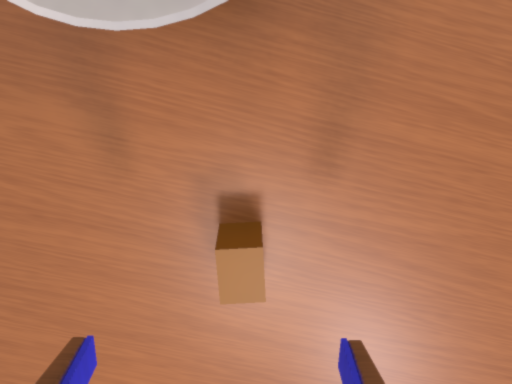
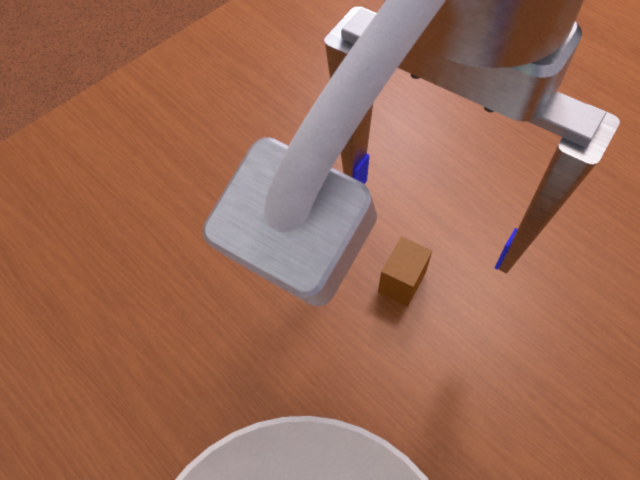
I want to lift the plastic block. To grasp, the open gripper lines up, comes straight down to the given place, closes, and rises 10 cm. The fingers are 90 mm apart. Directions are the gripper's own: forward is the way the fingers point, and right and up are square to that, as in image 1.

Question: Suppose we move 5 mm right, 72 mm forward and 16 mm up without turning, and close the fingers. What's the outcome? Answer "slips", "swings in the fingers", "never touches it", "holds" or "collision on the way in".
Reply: holds
